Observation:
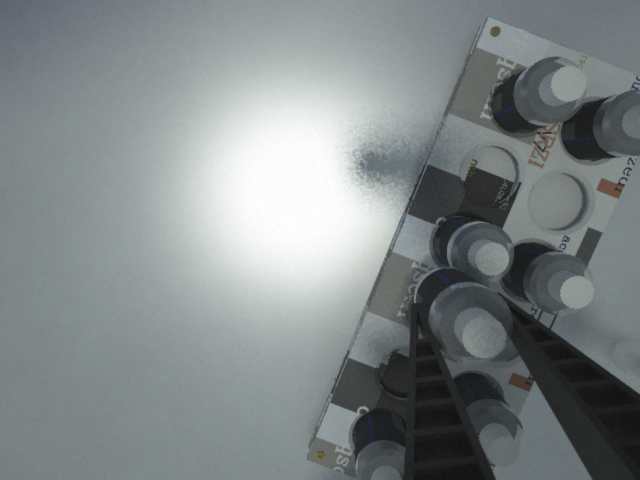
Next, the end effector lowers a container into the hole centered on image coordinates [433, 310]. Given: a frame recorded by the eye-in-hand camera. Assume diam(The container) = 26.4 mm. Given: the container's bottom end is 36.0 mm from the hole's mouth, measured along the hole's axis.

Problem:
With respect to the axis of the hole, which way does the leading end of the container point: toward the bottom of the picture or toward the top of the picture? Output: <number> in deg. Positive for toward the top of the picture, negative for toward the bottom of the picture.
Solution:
-1
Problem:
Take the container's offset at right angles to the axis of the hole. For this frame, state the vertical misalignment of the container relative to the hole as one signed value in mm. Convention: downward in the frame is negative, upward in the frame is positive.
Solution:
+15.3 mm
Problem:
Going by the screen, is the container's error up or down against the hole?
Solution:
The error is up on the screen.
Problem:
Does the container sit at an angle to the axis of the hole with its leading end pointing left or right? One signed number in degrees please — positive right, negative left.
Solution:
0
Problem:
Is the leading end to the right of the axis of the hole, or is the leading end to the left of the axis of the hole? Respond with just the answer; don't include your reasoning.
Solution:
Left
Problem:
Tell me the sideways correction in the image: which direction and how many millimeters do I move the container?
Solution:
Right, 2.4 mm
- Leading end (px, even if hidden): (444, 296)
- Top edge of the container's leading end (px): (445, 270)
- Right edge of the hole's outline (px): (462, 311)
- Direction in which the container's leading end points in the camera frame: [0.05, -0.09, 0.99]
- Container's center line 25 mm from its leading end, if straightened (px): (458, 311)
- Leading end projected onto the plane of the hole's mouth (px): (429, 280)
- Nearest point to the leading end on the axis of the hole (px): (449, 332)
